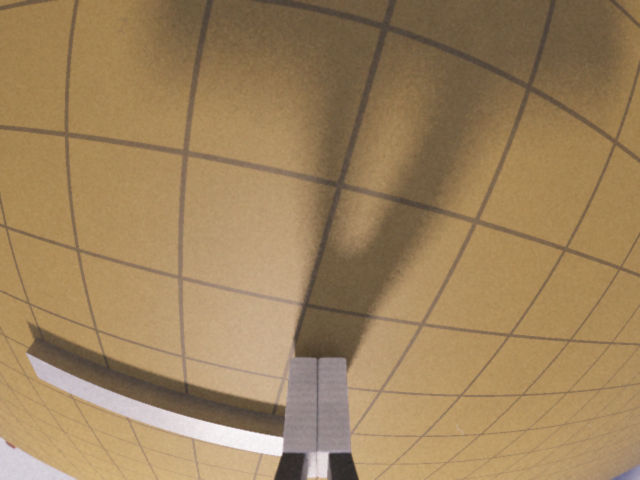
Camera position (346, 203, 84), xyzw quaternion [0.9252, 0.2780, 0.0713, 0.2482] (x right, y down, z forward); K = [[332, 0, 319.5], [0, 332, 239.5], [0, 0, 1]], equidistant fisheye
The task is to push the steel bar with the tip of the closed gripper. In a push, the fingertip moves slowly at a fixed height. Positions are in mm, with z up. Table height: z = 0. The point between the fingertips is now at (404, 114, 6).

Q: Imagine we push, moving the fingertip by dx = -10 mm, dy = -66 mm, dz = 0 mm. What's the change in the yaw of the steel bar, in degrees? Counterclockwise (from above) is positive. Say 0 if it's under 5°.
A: -19

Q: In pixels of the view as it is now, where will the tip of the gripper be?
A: (229, 428)

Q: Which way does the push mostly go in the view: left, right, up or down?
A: left
